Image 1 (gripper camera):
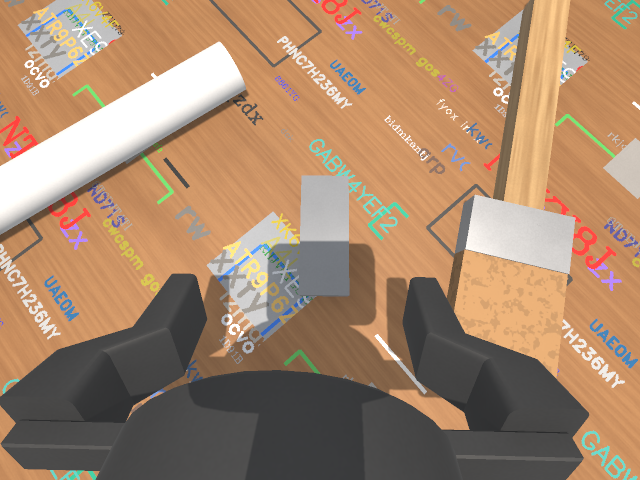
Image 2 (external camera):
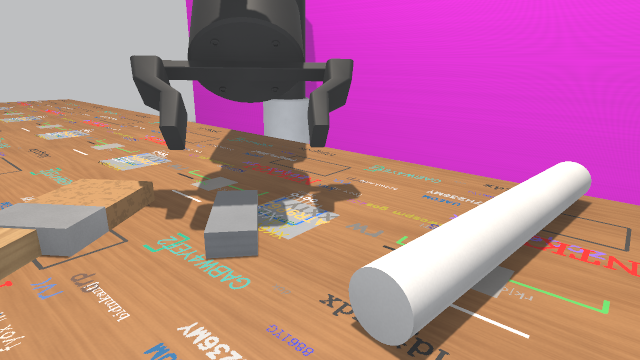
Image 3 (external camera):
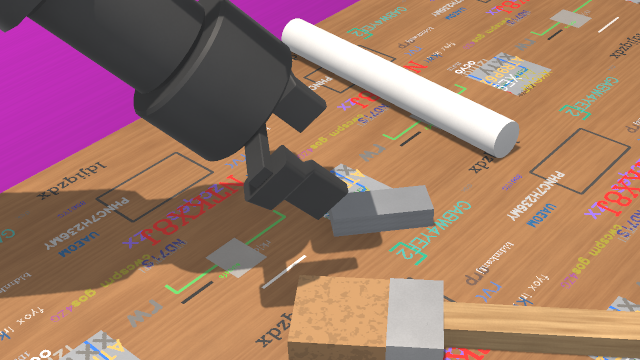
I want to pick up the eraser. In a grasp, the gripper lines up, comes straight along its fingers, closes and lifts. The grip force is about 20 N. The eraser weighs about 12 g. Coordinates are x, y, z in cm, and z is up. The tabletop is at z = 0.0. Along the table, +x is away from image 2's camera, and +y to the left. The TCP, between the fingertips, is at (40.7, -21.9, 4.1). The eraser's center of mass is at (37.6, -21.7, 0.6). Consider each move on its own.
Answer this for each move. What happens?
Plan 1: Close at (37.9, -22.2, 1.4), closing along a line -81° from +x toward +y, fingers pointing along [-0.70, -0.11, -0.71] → It's held firmly, and lifts cleanly.
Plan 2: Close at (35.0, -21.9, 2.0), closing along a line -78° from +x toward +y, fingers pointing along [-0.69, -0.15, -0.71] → It slips out as the fingers close.
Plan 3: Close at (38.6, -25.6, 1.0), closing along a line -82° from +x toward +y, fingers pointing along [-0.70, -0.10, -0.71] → A finger hits the eraser on the way in.
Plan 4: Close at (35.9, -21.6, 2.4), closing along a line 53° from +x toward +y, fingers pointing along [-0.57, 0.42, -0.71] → The fingers miss it, and close on air.
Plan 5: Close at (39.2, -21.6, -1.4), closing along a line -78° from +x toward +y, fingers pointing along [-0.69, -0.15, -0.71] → A finger hits the table on the way in.
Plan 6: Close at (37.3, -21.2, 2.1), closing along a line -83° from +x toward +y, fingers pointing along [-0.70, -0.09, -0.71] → The fingers miss it, and close on air.
